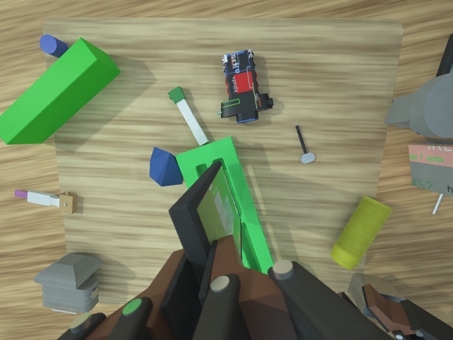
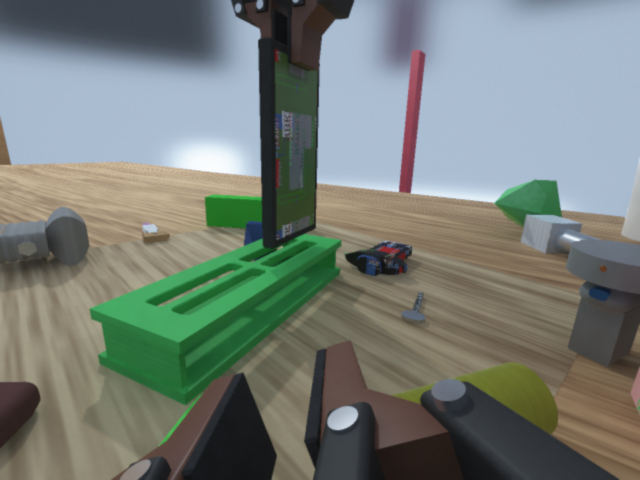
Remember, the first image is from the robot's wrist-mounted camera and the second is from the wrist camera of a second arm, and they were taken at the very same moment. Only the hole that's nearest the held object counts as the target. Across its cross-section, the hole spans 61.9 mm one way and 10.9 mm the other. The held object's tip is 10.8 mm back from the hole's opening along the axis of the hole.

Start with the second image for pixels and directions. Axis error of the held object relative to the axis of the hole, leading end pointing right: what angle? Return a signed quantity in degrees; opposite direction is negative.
0
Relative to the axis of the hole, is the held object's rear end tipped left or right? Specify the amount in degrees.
0 degrees
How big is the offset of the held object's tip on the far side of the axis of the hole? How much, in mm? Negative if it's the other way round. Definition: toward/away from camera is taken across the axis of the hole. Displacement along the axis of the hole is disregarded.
0.0
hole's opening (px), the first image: (227, 189)
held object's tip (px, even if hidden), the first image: (227, 192)
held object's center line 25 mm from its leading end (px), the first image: (225, 200)
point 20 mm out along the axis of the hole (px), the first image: (226, 195)
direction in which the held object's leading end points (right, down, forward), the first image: [0.06, -0.17, 0.98]
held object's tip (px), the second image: (291, 237)
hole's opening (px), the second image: (291, 252)
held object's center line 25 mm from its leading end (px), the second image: (292, 201)
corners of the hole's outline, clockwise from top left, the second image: (259, 264), (305, 240), (318, 242), (273, 267)
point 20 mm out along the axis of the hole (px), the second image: (291, 224)
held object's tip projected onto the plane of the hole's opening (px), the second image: (291, 252)
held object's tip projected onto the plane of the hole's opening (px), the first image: (227, 189)
